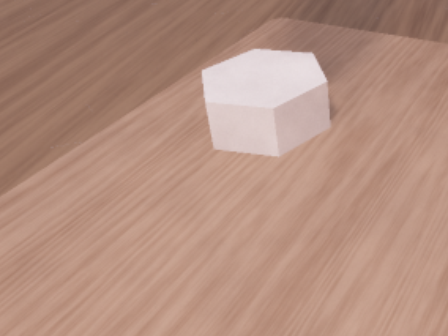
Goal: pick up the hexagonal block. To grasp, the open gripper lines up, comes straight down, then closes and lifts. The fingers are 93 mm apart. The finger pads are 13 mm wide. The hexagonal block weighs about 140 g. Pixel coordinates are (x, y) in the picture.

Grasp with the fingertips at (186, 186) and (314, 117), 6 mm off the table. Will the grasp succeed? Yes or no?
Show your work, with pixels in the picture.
Way in: a finger hits the hexagonal block at (320, 81).
Answer: No
